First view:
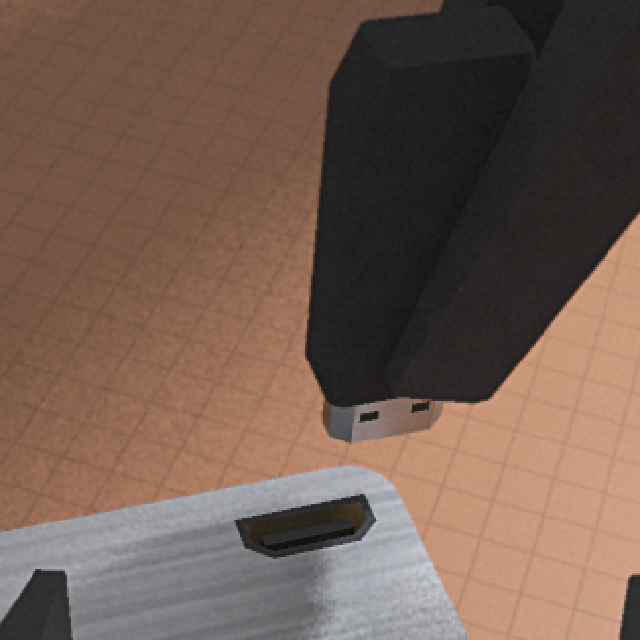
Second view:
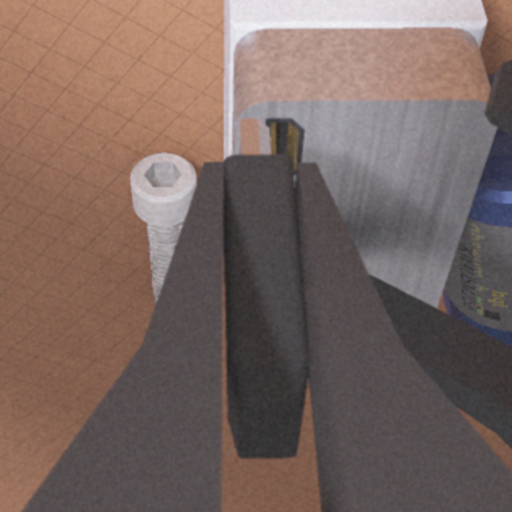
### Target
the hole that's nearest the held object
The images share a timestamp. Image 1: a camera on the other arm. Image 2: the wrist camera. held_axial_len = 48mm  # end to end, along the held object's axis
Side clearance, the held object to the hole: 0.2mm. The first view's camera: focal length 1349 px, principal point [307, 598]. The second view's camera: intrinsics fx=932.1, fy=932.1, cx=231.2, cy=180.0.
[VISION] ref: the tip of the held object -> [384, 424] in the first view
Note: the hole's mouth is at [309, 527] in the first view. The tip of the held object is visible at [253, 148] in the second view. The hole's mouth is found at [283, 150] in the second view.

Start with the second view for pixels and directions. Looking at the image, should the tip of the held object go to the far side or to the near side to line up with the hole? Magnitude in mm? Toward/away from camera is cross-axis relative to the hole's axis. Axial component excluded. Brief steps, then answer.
The second view: tip at [253, 148], hole at [283, 150]
The first view: tip at [384, 424], hole at [309, 527]
Let g be the gap along the axis, d the offset away from the second view's camera, and s the offset to the right in the second view
s ≈ -4.9 mm
In the second view it looks -0.8 mm out along the axis: 0.74 g + 0.67 d + 0.01 s = -0.8
In the first view it looks 12.9 mm out along the axis: 0.65 g - 0.35 d - 0.68 s = 12.9
Solving: g = 8.9 mm, d = -10.9 mm
Answer: Far side, 10.9 mm
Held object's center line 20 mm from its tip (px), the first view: [405, 289]
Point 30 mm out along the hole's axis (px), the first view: [329, 333]
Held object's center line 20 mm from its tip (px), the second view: [259, 250]
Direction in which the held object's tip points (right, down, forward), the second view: [-0.03, -0.76, 0.65]
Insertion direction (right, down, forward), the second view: [-0.02, -0.76, 0.65]
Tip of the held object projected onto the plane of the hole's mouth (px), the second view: [251, 108]
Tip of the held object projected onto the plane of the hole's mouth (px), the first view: [376, 475]
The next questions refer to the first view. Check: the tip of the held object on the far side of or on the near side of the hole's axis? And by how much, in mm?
Far side, 9.6 mm
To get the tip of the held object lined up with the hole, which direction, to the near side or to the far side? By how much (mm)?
Near side, 9.6 mm
